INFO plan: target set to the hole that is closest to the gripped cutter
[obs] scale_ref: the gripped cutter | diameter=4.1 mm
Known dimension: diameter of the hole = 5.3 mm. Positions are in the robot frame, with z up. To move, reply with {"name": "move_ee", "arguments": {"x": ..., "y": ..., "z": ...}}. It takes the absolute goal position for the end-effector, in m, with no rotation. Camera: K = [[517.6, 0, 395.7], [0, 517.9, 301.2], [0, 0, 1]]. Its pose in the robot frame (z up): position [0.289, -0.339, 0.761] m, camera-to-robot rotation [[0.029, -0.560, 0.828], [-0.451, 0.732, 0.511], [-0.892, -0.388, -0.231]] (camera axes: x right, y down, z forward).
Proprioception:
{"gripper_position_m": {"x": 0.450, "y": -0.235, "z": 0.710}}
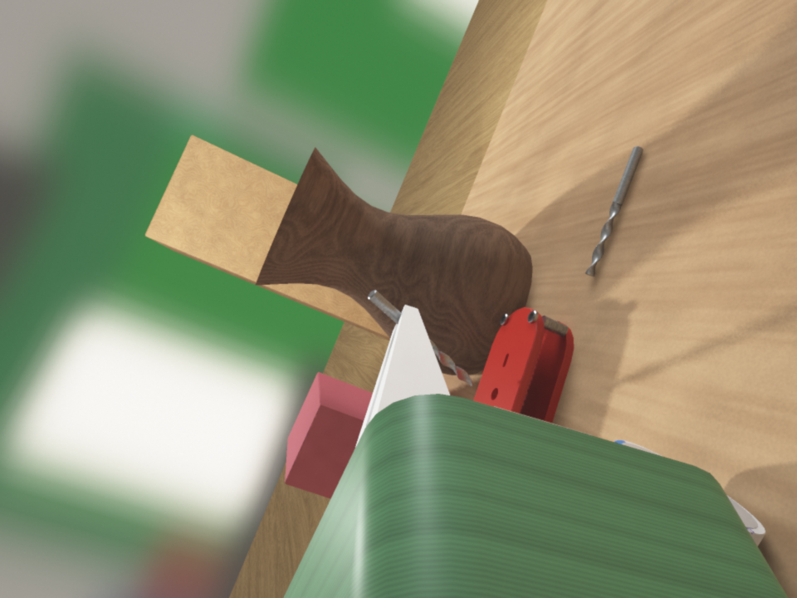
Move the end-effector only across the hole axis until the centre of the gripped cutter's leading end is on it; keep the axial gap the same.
{"name": "move_ee", "arguments": {"x": 0.449, "y": -0.235, "z": 0.710}}

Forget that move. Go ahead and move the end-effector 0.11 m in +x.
{"name": "move_ee", "arguments": {"x": 0.560, "y": -0.235, "z": 0.710}}
